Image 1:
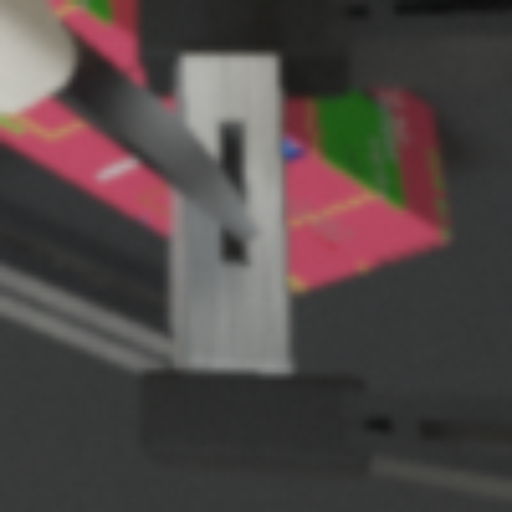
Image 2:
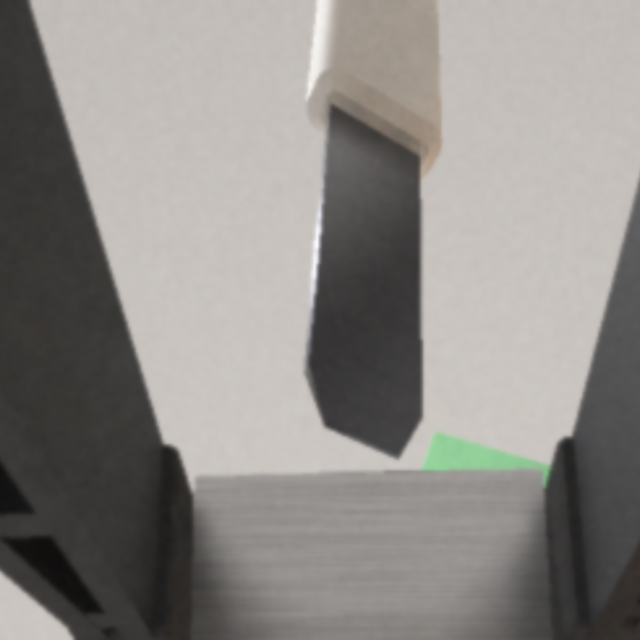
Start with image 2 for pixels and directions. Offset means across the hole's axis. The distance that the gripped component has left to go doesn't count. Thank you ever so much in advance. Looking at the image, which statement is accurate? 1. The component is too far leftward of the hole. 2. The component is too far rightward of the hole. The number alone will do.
1

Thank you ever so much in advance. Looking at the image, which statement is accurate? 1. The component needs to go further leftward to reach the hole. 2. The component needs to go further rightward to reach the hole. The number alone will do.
2

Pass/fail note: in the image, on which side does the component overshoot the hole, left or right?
Left

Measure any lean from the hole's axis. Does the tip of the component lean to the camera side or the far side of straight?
It leans to the camera side, by 20°.

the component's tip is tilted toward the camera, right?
yes

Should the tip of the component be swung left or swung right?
It should be swung right.

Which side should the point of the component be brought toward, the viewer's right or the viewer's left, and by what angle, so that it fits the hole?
The viewer's right, 2°
